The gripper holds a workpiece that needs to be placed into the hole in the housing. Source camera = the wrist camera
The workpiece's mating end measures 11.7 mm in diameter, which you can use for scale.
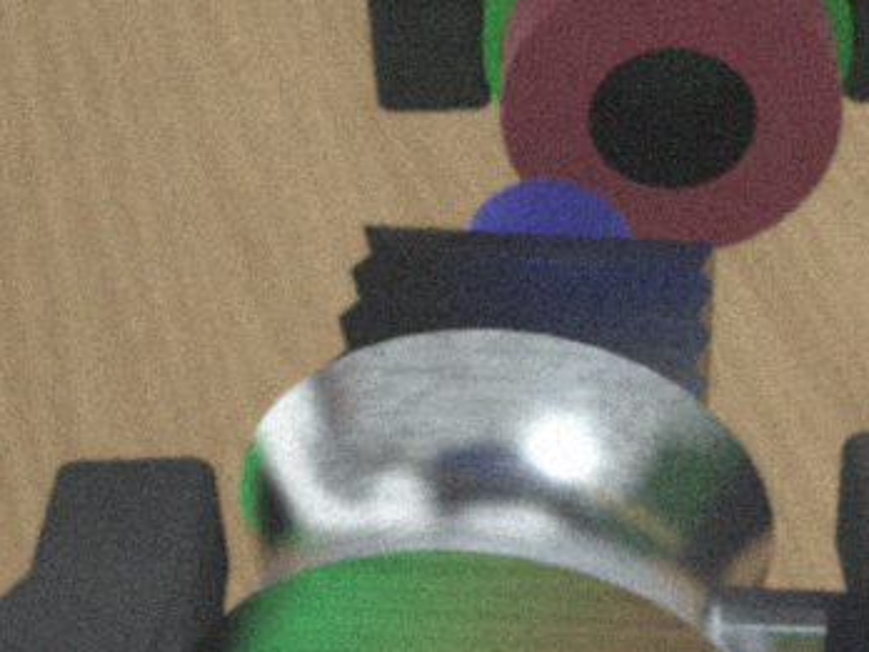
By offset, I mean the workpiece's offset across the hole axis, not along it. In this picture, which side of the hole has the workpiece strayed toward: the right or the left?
It has strayed toward the left.
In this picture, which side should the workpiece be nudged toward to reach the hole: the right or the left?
It should be nudged toward the right.
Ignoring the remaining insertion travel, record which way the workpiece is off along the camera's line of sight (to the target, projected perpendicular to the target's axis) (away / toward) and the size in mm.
Away, 2.9 mm
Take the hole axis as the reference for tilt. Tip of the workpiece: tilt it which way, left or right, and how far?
5° to the left
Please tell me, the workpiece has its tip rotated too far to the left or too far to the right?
Too far to the right.
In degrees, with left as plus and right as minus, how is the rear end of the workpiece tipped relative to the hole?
+5°
